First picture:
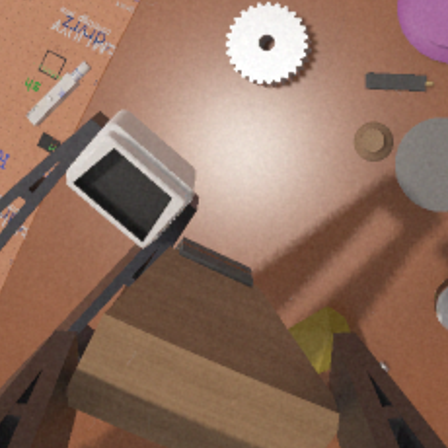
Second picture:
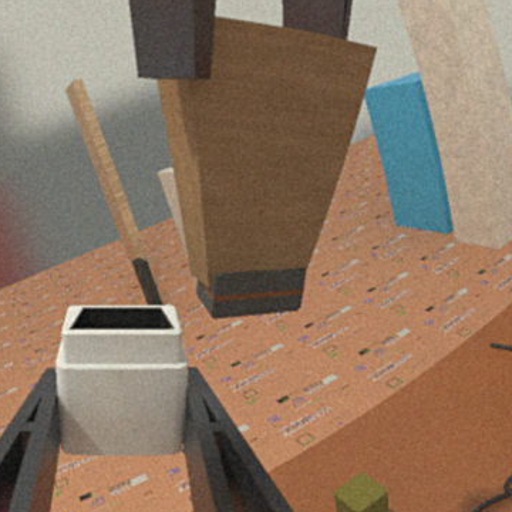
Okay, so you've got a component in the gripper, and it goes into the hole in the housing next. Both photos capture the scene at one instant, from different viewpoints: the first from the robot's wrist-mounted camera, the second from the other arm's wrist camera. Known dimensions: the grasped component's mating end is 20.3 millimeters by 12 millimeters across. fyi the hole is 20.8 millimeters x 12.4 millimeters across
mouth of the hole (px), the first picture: (125, 193)
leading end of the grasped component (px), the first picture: (205, 273)
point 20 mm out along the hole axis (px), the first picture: (112, 219)
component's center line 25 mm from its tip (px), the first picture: (205, 326)
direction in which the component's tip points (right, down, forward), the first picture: [0.02, -0.28, 0.96]
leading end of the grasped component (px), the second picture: (244, 304)
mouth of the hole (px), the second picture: (122, 317)
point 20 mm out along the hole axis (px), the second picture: (121, 221)
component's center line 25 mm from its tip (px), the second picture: (256, 182)
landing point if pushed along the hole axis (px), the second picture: (242, 318)
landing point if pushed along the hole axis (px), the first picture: (205, 268)
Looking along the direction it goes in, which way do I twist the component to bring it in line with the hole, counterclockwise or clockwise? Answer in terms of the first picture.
Twist it 15.1° clockwise.
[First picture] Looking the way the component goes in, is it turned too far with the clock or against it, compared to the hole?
Against it
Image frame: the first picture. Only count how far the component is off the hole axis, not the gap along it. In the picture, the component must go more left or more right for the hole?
More left
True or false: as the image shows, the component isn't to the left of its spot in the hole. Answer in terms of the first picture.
True
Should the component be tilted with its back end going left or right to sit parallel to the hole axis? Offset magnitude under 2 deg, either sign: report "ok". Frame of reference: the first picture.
ok
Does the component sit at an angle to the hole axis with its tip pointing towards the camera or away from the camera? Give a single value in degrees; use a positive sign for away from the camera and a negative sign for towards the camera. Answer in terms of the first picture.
-1.9
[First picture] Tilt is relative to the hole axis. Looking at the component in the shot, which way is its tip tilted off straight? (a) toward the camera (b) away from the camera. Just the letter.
a
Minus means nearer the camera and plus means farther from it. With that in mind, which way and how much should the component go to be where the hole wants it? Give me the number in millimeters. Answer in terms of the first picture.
-12.9 mm
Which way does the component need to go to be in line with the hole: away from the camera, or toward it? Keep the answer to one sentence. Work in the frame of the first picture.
It needs to go toward the camera.
